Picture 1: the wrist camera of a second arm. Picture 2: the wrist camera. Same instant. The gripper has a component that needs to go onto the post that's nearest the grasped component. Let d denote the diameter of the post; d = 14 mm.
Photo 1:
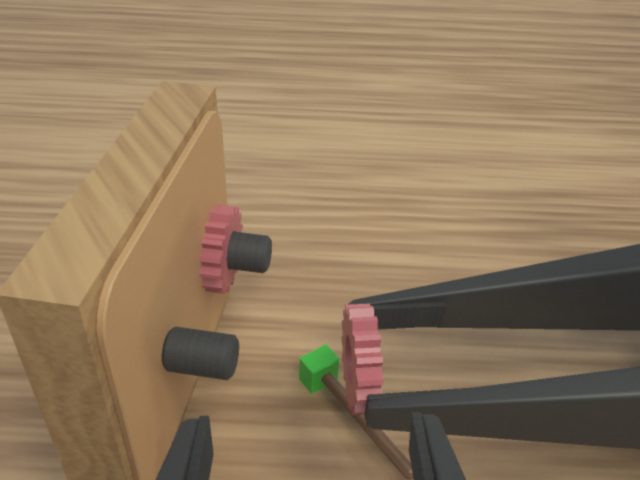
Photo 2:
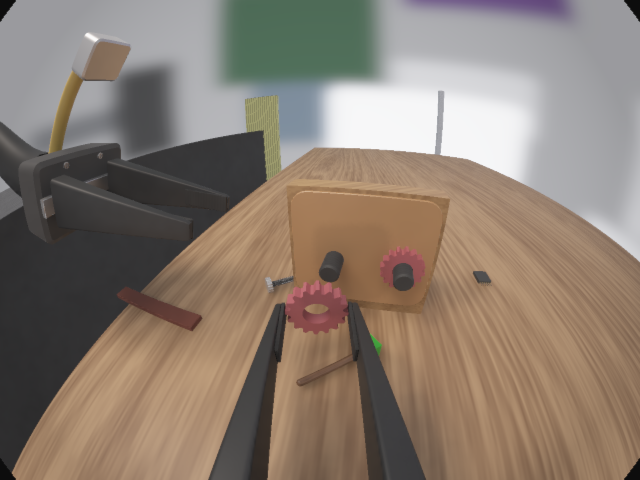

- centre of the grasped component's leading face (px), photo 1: x=348, y=359
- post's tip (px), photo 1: x=234, y=357
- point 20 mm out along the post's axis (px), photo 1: x=299, y=367
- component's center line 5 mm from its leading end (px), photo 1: x=365, y=358
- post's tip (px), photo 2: x=328, y=275
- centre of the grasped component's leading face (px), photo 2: x=316, y=304
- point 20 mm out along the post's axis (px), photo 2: x=321, y=294
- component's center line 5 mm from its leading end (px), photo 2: x=316, y=311
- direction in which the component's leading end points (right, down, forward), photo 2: [-0.01, -0.46, 0.89]
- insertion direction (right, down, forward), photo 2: [0.25, -0.45, 0.86]
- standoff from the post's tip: 34.7 mm
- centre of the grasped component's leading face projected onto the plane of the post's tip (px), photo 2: x=330, y=268
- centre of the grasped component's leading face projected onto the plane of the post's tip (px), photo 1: x=234, y=343
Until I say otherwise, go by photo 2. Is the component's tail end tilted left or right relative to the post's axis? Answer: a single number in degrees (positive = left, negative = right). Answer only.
-14
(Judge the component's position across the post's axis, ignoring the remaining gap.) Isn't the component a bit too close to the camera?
Yes
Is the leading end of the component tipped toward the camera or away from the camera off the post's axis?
away
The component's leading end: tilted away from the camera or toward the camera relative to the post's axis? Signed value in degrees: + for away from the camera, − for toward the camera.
4
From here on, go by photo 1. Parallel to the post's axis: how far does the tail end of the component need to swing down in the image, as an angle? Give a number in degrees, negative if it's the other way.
11
